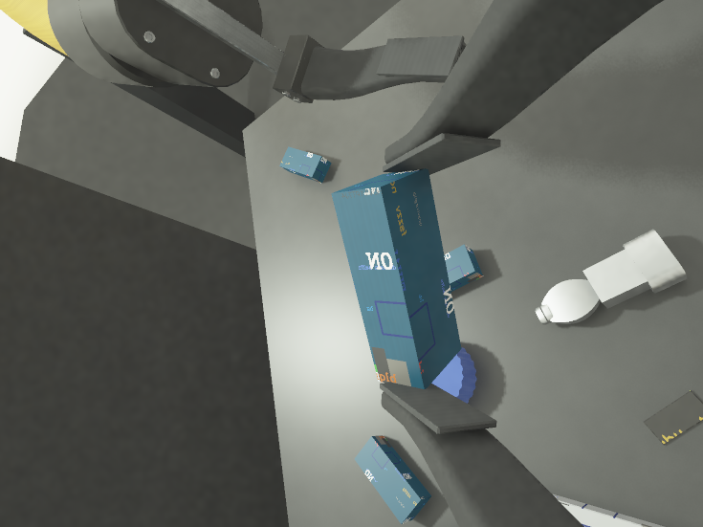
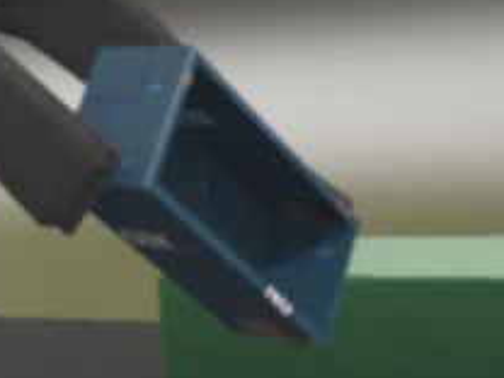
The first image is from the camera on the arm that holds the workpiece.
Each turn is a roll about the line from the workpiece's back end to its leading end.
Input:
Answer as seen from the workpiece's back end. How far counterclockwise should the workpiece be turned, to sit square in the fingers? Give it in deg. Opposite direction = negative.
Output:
-21
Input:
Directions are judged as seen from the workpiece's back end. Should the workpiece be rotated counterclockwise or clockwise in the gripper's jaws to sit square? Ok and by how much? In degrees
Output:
21° clockwise
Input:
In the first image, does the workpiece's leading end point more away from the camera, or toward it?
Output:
Away
